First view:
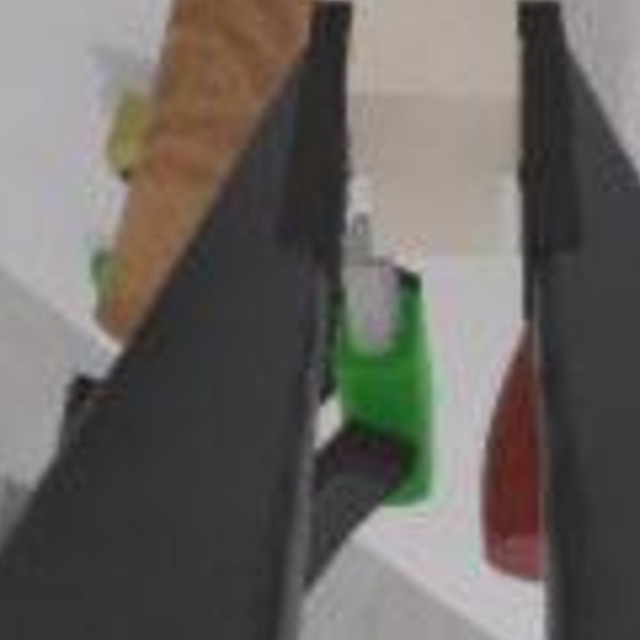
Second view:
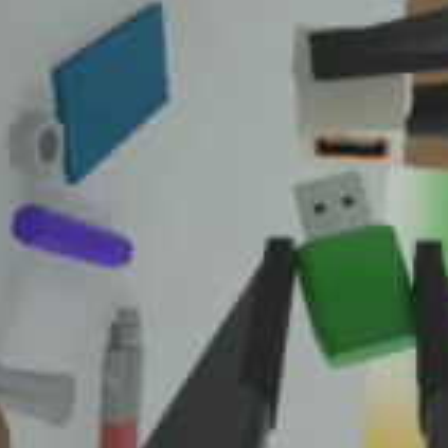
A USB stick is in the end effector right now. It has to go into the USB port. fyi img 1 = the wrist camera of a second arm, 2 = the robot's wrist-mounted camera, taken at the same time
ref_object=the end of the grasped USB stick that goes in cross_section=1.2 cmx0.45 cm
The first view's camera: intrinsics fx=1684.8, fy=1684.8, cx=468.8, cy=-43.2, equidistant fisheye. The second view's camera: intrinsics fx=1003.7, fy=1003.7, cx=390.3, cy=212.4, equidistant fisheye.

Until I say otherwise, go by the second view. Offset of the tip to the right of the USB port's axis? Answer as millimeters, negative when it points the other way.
-4.4

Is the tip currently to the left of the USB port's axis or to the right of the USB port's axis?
Left

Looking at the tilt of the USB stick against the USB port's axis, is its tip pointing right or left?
Left

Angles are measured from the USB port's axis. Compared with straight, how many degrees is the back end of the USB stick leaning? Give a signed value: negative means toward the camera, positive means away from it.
+5°

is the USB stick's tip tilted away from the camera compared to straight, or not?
no

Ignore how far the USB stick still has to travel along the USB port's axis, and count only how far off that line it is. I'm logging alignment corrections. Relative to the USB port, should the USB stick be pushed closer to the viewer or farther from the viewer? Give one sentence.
It should be pushed farther from the viewer.

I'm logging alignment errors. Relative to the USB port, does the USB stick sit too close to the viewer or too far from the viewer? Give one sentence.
It sits too close to the viewer.

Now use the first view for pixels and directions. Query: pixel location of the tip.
(364, 238)

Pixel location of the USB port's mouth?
(437, 184)

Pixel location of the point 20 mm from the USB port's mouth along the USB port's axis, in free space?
(440, 307)

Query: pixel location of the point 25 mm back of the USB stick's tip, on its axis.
(391, 415)

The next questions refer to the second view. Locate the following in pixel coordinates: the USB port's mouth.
(350, 147)

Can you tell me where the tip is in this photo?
(326, 182)

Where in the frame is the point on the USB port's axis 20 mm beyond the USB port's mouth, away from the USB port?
(347, 239)

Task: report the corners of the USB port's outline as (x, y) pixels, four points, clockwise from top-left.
(317, 139), (384, 141), (383, 155), (318, 154)

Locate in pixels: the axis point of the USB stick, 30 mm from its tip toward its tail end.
(370, 337)

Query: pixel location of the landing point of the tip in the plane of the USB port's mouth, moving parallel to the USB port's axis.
(329, 122)

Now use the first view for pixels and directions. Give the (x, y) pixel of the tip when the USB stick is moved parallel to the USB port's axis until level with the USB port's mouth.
(359, 158)
